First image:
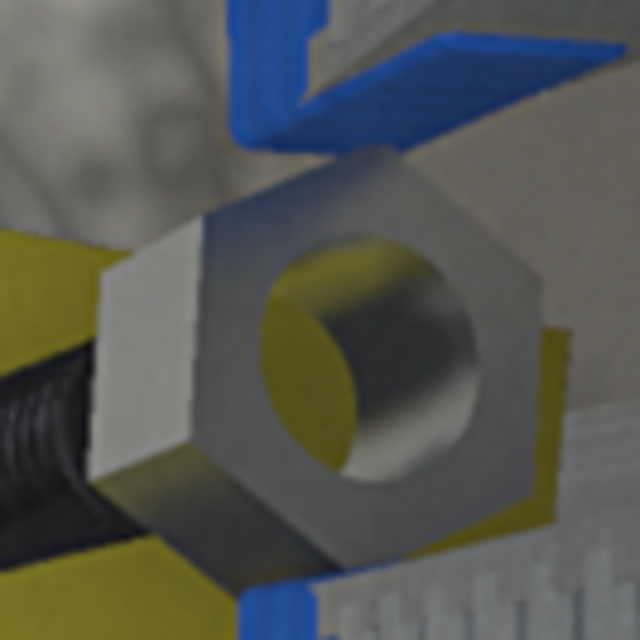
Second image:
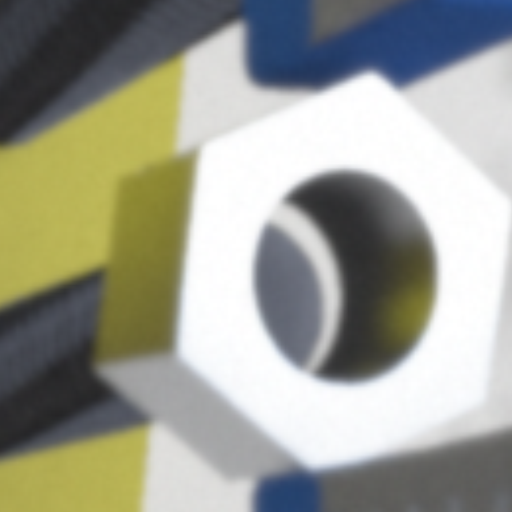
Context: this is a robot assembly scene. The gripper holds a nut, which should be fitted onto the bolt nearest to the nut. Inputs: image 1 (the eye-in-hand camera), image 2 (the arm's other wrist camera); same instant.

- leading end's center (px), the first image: [255, 405]
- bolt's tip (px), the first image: [154, 427]
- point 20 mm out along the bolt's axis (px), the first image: [372, 359]
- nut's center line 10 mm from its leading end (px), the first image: [367, 358]
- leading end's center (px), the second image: [247, 298]
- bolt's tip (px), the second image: [247, 306]
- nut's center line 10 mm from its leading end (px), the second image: [345, 277]
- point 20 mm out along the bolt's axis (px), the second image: [450, 241]
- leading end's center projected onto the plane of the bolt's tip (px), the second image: [203, 312]
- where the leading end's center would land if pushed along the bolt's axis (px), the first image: [204, 420]
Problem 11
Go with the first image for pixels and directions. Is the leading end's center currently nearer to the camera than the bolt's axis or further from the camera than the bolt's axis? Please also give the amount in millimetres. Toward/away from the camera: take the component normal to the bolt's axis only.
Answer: further, 3.1 mm
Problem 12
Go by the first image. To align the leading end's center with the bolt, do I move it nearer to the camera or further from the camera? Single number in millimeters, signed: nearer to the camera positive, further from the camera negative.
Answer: 3.1
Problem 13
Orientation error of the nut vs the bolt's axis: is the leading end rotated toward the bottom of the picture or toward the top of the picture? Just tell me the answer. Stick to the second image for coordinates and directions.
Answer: up
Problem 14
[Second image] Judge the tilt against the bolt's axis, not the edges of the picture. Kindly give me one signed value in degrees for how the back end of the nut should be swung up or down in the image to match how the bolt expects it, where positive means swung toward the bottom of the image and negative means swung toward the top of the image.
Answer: -3.3°
